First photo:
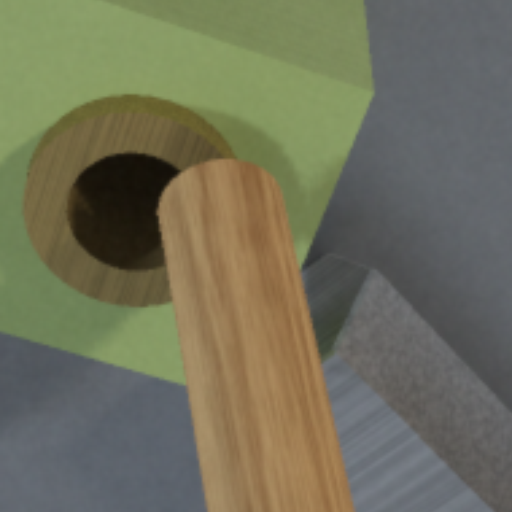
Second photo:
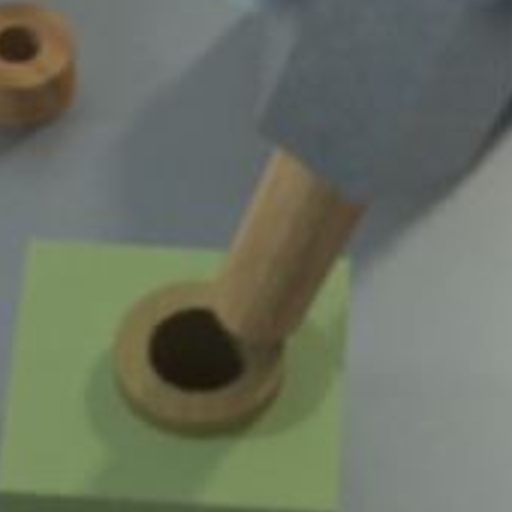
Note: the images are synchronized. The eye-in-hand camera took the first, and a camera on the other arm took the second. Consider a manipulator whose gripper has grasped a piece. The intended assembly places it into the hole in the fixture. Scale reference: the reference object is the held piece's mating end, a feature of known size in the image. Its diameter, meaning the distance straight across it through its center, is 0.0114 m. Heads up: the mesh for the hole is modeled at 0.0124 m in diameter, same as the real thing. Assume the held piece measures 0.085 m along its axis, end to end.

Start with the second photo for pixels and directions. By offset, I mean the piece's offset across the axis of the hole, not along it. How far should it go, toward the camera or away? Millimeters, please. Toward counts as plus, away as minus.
+5 mm
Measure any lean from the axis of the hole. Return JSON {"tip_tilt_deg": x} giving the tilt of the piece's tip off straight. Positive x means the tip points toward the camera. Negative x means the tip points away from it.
{"tip_tilt_deg": -10}
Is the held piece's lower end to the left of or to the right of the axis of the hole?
Right
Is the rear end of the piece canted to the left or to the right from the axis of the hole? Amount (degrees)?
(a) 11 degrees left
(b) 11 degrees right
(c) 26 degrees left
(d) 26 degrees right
b
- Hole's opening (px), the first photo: (134, 212)
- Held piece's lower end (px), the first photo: (220, 208)
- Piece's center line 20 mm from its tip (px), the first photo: (251, 365)
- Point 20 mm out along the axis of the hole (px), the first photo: (122, 326)
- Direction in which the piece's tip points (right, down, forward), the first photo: [-0.19, -0.74, 0.64]
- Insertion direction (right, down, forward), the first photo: [-0.06, -0.58, 0.81]
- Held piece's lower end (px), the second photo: (259, 298)
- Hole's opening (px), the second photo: (199, 349)
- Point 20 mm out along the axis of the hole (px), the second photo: (199, 247)
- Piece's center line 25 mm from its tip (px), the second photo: (310, 201)
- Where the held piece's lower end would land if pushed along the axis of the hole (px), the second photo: (259, 317)
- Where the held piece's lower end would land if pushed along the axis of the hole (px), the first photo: (221, 188)
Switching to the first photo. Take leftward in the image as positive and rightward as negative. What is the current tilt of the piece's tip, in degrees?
9°
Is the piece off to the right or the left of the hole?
It's off to the right.
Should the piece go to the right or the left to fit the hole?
It should go to the left.
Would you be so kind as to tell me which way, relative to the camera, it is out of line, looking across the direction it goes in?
Toward the camera
